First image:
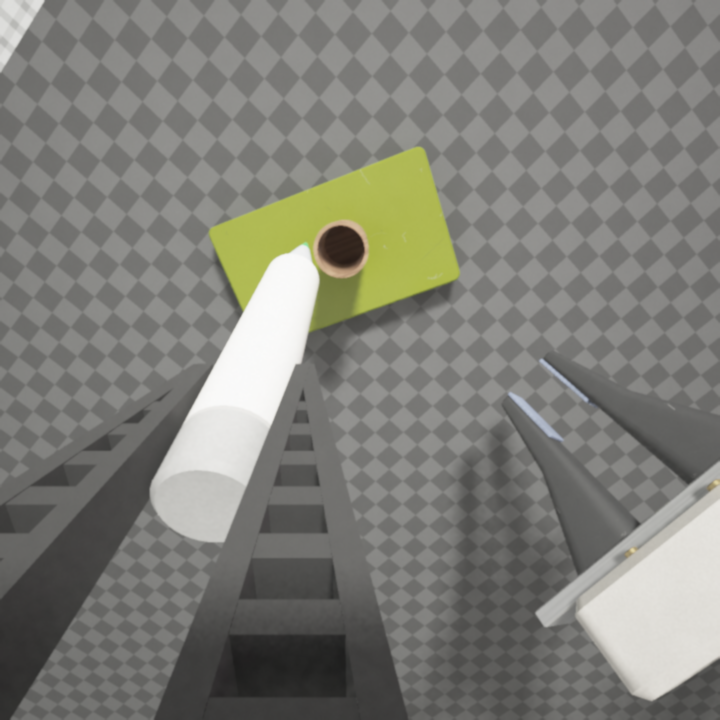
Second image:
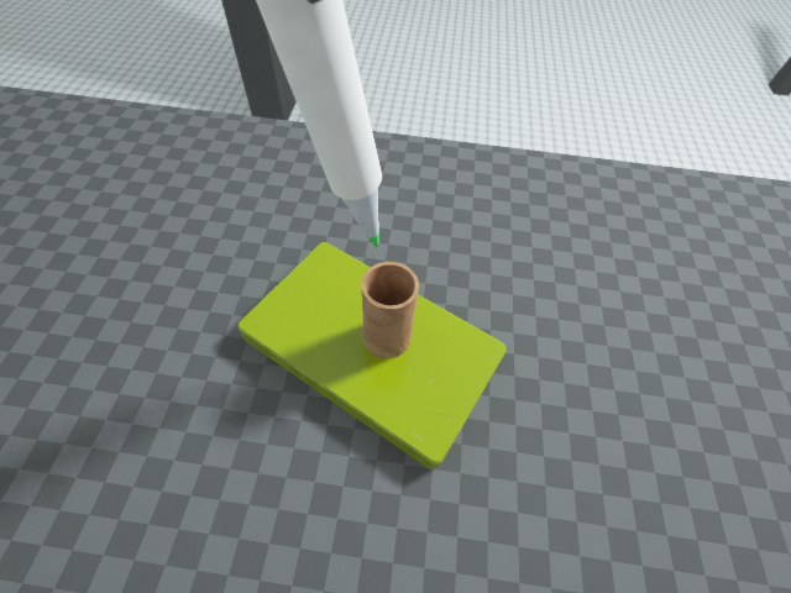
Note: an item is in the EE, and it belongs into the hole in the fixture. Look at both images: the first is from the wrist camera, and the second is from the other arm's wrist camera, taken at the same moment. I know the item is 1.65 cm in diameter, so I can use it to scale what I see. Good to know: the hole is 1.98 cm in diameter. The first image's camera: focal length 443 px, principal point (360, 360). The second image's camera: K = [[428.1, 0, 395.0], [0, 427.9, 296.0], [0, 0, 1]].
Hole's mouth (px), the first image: (341, 250)
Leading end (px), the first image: (305, 244)
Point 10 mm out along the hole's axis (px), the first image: (339, 251)
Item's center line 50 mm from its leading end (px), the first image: (287, 292)
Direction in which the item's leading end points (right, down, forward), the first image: [0.00, -0.51, 0.86]
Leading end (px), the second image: (376, 245)
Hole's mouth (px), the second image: (390, 284)
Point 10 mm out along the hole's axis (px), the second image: (391, 269)
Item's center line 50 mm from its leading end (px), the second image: (347, 153)
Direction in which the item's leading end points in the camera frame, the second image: [0.13, 0.43, 0.89]
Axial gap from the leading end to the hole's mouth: 8.6 mm
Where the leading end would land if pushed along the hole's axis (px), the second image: (376, 259)
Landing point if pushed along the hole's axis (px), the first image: (308, 243)
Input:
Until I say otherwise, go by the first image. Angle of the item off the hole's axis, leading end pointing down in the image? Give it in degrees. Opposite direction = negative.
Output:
-12
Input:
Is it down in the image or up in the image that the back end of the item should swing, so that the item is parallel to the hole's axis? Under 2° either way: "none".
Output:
Up
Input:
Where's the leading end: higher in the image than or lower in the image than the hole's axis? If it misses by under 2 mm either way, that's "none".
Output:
Higher
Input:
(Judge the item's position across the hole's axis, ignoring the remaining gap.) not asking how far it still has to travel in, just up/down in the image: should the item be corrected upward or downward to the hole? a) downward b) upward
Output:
a
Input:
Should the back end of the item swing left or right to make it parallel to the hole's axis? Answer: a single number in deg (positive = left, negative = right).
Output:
0
